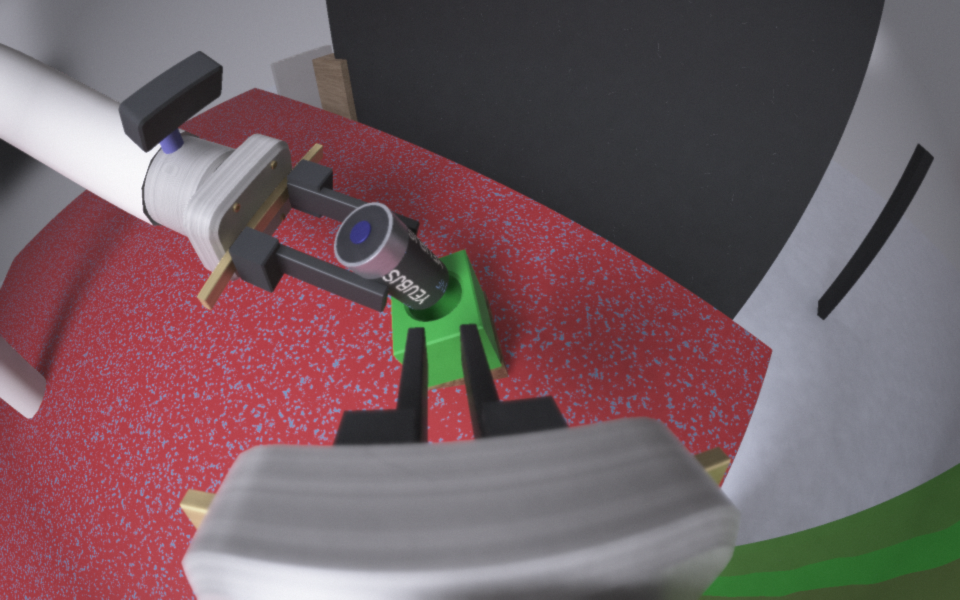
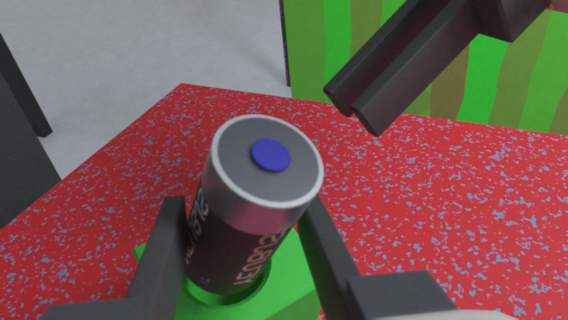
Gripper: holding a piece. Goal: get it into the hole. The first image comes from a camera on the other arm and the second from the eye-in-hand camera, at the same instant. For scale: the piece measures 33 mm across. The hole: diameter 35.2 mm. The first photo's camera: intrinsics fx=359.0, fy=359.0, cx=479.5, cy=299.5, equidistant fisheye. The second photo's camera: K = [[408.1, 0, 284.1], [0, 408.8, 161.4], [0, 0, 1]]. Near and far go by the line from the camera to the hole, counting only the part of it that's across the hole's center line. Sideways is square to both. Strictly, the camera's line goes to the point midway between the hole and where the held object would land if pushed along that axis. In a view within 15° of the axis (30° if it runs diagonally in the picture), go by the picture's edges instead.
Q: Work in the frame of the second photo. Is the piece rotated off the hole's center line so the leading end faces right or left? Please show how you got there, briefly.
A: Leading end at (222, 253)
50 mm back along its center line: (258, 179)
If it were straight, that would be at (209, 175)
The difference has a component of 47.8 px right
At about 3.41 px/mm, that's 47.8 / 3.41 = 14.0 mm
Its rear end leans asin(14.0 / 50) = 16° that way, so its leading end points left
=> left
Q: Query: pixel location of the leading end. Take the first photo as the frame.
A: (423, 282)
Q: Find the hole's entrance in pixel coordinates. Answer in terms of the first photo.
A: (433, 294)
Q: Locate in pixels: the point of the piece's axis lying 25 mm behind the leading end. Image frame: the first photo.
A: (401, 265)
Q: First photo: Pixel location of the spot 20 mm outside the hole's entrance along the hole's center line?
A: (420, 273)
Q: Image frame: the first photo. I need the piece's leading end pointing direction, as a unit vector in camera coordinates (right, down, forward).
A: [0.33, 0.33, 0.88]
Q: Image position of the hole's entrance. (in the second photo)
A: (224, 261)
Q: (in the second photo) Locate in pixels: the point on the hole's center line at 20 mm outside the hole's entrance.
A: (220, 237)
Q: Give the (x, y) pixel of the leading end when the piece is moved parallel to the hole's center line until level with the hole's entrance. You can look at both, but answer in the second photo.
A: (224, 265)
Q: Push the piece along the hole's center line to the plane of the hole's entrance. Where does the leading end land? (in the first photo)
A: (430, 294)
